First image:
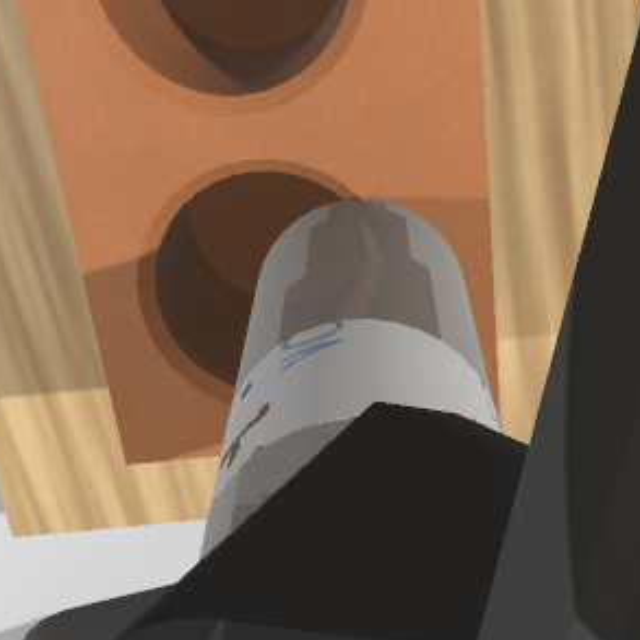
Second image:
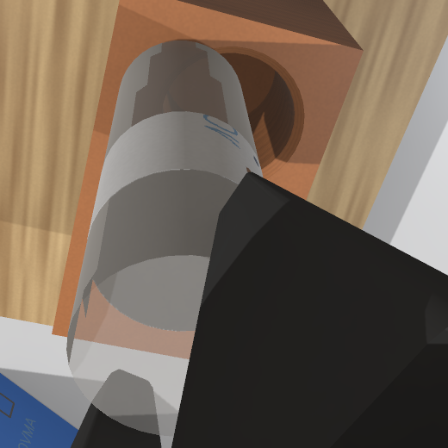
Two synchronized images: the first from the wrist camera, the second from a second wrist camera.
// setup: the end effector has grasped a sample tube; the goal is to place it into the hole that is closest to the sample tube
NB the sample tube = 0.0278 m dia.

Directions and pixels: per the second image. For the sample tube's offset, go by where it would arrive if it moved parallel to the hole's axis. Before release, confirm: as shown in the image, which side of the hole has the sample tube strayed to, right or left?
Left
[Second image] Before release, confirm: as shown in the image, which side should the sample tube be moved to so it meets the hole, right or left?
Right
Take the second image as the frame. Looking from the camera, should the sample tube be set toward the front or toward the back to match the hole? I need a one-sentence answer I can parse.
It should be set toward the back.
